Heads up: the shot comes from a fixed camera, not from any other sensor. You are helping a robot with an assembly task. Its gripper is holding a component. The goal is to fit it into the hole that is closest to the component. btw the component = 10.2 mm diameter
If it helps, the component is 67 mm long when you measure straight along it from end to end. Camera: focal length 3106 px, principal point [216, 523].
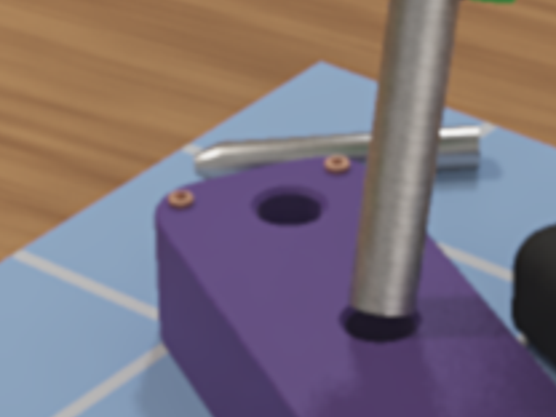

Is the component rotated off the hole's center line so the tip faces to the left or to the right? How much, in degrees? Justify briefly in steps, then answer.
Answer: Tip at [381, 305]
30 mm back along its center line: [409, 105]
If it were straight, that would be at [383, 127]
The difference has a component of 26.8 px to the right
At about 7.02 px/mm, that's 26.8 / 7.02 = 3.8 mm
Its upper end leans asin(3.8 / 30) = 7° that way, so its tip points to the left
Answer: left, 7 degrees
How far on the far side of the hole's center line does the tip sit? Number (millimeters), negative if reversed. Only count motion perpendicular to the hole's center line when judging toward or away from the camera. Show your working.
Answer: Tip at [381, 305], hole at [380, 319]
Gap along the axis ≈ 1.9 mm
Pushed straight in, it lands at [381, 316]
Its miss has a component of 3.2 px further from the camera
Scale that way ≈ 3.73 px/mm
Offset = 3.2 / 3.73 = 0.9 mm
Answer: 0.9
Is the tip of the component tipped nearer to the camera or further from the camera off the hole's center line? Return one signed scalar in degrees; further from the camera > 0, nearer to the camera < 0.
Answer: -19
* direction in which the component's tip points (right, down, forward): [-0.12, 0.94, 0.31]
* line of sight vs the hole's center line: 57 degrees
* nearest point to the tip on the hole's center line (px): [380, 309]
